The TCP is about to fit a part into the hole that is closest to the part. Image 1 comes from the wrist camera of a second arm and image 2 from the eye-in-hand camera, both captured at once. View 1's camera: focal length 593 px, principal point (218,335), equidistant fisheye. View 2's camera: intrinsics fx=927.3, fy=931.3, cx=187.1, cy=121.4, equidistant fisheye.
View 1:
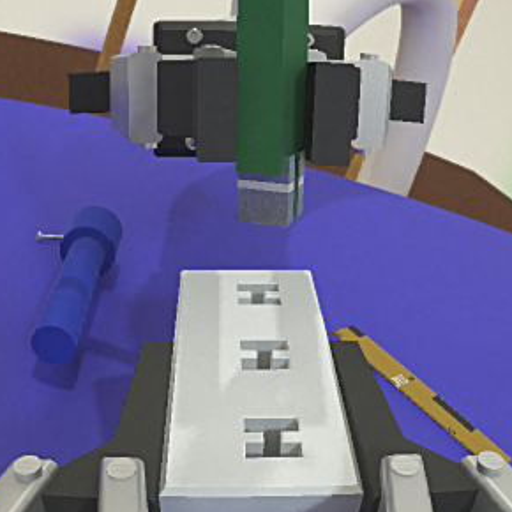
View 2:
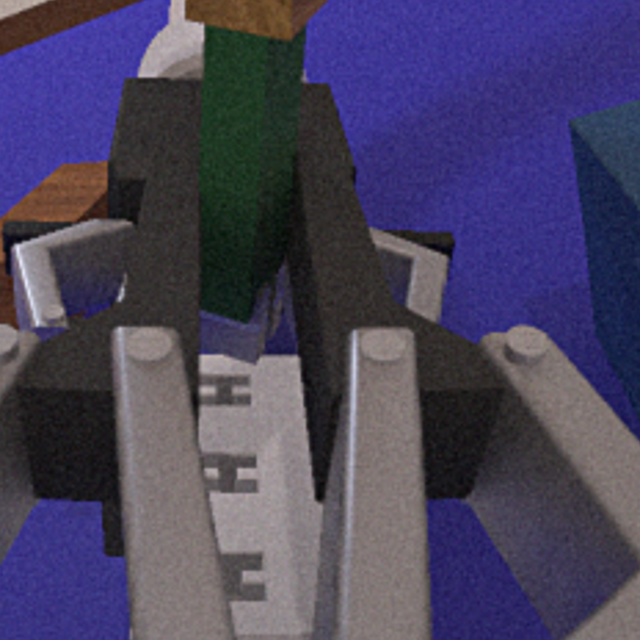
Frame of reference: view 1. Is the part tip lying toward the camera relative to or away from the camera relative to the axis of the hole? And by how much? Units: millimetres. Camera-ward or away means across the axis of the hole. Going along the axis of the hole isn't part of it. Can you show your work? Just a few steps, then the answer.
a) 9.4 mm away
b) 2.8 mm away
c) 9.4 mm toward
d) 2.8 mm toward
View 1: tip at (270,218), hole at (264,353)
View 2: tip at (237,337), hole at (228,471)
Let g be the gap along the axis, d the offset away from view 1's camera, and s the offset to the right in view 1
s ≈ -0.2 mm
In view 1 it looks 25.0 mm out along the axis: 0.8 g + 0.6 d = 25.0
In view 2 it looks 20.0 mm out along the axis: 0.75 g - 0.66 d + 0.02 s = 20.0
Solving: g = 29.1 mm, d = 2.8 mm
Final answer: b
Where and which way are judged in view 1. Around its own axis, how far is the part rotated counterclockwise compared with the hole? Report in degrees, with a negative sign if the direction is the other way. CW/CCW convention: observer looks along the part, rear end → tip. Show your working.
Across its tip, its midline runs from (247,215) to (293,221)
Matched to the hole, that would run from (246,217) to (294,218)
So it's rolled about 24° clockwise
Final answer: -24
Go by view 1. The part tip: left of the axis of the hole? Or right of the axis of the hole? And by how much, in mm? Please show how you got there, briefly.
Tip at (270,218), hole at (264,353)
Gap along the axis ≈ 29.1 mm
Pushed straight in, it lands at (264,344)
Its miss has a component of 1.0 px left
Scale that way ≈ 4.78 px/mm
Offset = 1.0 / 4.78 = 0.2 mm
Final answer: 0.2 mm left
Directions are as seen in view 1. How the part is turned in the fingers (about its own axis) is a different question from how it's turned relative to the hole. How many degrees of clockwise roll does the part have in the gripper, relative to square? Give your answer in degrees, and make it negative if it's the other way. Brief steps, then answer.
Across its tip, its midline runs from (247,215) to (293,221)
Square in the fingers, that would run from (246,217) to (294,218)
So it's rolled about 24° clockwise
Final answer: 24
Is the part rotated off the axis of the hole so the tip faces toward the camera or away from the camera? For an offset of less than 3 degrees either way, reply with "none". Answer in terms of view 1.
toward
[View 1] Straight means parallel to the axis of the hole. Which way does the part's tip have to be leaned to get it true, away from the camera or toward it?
Away
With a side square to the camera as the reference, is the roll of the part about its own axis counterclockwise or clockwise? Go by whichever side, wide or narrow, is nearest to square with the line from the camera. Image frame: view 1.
clockwise
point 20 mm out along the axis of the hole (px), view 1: (269,268)
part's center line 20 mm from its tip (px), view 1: (273,110)
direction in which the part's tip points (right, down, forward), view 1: [0.00, 0.89, 0.45]
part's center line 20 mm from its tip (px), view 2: (245,227)
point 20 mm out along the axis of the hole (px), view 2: (234,376)
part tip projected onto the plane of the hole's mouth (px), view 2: (228,483)
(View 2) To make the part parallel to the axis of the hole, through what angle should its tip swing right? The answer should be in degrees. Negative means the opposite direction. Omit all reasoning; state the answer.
0
